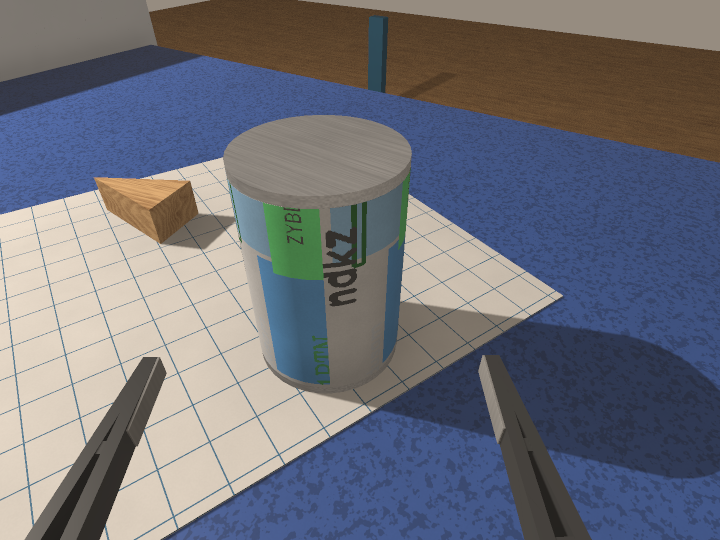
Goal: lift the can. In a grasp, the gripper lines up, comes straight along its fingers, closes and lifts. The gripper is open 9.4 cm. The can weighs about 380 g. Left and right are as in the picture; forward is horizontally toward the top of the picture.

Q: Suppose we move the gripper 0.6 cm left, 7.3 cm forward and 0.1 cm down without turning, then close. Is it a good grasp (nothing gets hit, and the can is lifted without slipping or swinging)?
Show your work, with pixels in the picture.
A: Open fingertips: (209, 229) and (430, 228)
Their height above the table: 7.9 cm
Way in: clear.
The fingers overlap it by 2.7 cm from their tips.
Width at the pads: 7.0 cm
Once gripped, the pads press on it about 15° from head-on.
Weight: about 380 g
Center of mass: (324, 258)
The pads can hold that.
Answer: Yes
